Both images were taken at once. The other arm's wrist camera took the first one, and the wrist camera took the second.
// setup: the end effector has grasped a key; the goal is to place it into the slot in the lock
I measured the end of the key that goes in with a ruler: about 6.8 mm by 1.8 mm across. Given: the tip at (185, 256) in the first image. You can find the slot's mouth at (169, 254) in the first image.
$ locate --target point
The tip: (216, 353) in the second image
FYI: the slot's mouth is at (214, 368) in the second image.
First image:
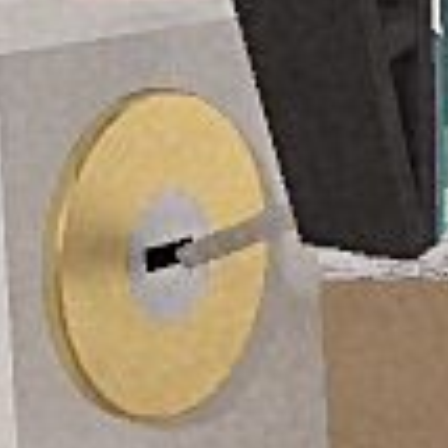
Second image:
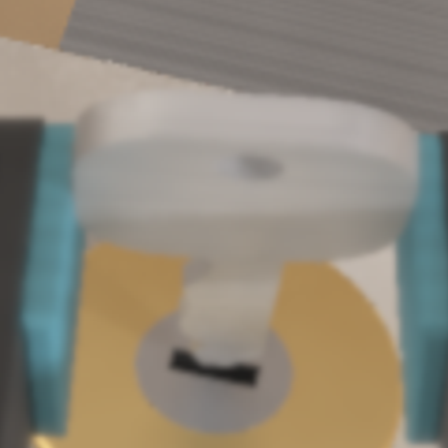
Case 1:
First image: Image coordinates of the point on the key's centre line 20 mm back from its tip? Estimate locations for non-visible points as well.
(342, 194)
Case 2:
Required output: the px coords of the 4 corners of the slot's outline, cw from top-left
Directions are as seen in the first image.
(144, 249), (192, 235), (194, 259), (145, 273)
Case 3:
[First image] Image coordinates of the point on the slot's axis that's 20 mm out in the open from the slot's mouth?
(341, 267)
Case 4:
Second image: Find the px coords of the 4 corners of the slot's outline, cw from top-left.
(173, 347), (260, 366), (255, 389), (167, 369)
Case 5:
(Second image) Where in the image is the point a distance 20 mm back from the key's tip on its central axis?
(229, 275)
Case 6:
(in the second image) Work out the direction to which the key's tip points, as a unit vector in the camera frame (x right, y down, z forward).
[-0.14, 0.28, 0.95]
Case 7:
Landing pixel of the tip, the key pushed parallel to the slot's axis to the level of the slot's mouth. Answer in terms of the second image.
(214, 367)
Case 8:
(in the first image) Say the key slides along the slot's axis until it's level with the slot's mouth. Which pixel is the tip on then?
(169, 254)
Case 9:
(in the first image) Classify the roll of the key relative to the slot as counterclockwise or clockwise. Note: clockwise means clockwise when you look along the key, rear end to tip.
Counterclockwise
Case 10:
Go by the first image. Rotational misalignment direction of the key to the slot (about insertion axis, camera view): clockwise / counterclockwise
counterclockwise
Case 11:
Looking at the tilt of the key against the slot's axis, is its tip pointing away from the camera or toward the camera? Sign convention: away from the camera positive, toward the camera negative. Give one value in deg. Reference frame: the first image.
+5
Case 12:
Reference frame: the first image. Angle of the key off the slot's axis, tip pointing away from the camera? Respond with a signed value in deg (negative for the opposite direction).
+5
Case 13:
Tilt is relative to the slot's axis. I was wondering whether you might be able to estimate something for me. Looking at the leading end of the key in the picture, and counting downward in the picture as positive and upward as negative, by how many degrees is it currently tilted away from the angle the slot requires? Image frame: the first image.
+19°
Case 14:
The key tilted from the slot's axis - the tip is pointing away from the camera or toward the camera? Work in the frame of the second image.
Away
